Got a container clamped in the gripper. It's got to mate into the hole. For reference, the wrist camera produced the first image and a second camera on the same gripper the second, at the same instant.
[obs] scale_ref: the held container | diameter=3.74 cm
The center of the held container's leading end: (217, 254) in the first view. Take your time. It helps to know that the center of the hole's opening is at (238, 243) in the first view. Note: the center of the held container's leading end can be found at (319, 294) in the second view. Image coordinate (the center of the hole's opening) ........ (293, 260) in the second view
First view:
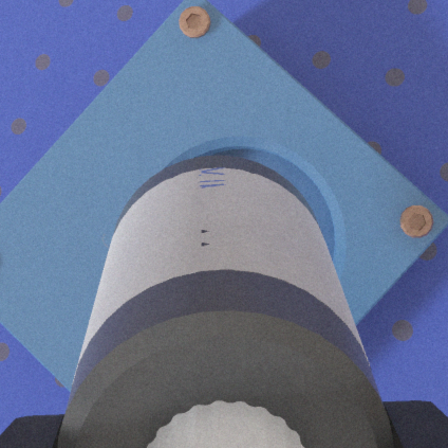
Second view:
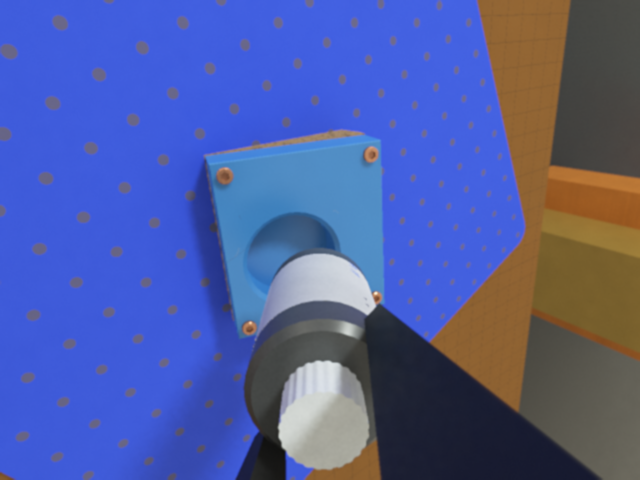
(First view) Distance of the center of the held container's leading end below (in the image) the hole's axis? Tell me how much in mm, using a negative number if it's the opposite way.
0.1

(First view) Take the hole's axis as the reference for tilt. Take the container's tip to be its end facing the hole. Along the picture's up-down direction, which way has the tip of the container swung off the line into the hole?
Upward

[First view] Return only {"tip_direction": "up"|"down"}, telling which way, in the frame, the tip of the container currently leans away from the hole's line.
{"tip_direction": "up"}

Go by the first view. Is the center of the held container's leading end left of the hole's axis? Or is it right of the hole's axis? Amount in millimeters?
1.2 mm left

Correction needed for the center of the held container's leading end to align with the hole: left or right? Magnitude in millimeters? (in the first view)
1.2 mm right

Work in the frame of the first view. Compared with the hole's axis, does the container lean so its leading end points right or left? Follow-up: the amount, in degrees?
6° left

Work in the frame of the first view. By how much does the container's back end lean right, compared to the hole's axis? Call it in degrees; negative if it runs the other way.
6
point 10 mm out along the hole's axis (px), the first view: (235, 245)
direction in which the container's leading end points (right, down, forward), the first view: [-0.01, -0.24, 0.97]
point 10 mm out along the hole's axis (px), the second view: (299, 269)
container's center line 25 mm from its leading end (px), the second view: (320, 321)
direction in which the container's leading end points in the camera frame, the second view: [-0.01, -0.24, 0.97]
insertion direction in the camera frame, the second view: [-0.30, -0.34, 0.89]
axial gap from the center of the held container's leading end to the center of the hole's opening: 35.7 mm
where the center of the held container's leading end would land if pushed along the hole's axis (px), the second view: (295, 258)
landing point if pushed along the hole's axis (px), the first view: (233, 243)

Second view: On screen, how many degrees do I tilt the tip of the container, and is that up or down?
7°, up

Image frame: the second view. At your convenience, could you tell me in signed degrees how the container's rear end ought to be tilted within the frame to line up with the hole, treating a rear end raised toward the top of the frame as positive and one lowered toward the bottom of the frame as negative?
-7°
